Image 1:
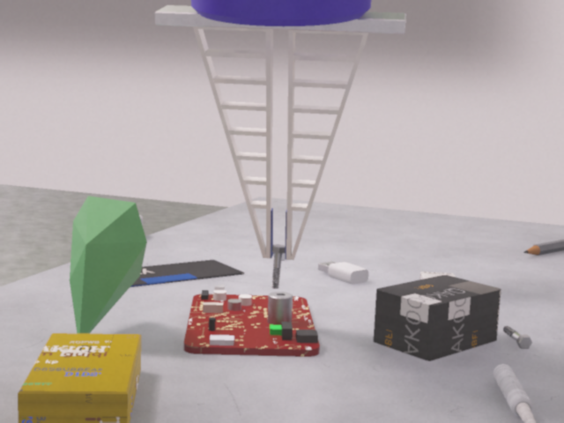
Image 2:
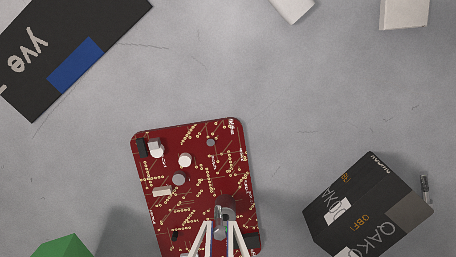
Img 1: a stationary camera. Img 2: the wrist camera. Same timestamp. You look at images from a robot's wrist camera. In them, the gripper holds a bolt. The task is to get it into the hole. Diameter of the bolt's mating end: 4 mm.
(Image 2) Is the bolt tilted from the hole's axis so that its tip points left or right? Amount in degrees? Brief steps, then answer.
Tip at (218, 207)
20 mm back along its center line: (219, 232)
If it were straight, that would be at (217, 231)
The difference has a component of 2.5 px right
At about 2.14 px/mm, that's 2.5 / 2.14 = 1.2 mm
Its tail end leans asin(1.2 / 20) = 3° that way, so its tip points left
Final answer: left, 3°

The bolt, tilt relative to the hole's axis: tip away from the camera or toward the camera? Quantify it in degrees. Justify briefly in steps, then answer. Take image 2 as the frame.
Tip at (218, 207)
20 mm back along its center line: (219, 232)
If it were straight, that would be at (217, 231)
The difference has a component of 1.1 px away from the camera
At about 1.79 px/mm, that's 1.1 / 1.79 = 0.6 mm
Its tail end leans asin(0.6 / 20) = 2° that way, so its tip points toward the camera
Final answer: toward, 2°

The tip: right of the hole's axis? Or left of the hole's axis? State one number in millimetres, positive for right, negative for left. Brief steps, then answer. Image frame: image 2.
Tip at (218, 207), hole at (225, 217)
Gap along the axis ≈ 1.3 mm
Pushed straight in, it lands at (218, 206)
Its miss has a component of 7.2 px left
Scale that way ≈ 1.87 px/mm
Offset = 7.2 / 1.87 = 3.9 mm
Final answer: -3.9

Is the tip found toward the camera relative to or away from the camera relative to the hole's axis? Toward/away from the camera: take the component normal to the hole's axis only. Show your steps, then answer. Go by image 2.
Image 2: tip at (218, 207), hole at (225, 217)
Image 1: tip at (275, 287), hole at (280, 294)
Let g be the gap along the axis, d the offset away from image 2's camera, and s the offset to the right in image 2
s ≈ -3.9 mm
In image 2 it looks -4.9 mm out along the axis: 0.57 g + 0.82 d + 0.02 s = -4.9
In image 1 it looks 3.1 mm out along the axis: 0.97 g - 0.26 d - 0.03 s = 3.1
Solving: g = 1.3 mm, d = -6.8 mm
Final answer: toward

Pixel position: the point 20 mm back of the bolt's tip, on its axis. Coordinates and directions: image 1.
(278, 249)

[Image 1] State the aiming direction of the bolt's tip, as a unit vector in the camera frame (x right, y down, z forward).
[-0.09, 0.97, 0.20]

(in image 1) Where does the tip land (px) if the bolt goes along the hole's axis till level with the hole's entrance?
(274, 290)

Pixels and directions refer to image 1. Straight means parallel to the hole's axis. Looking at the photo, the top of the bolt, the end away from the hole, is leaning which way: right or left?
right

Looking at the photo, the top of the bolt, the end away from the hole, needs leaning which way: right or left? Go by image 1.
left
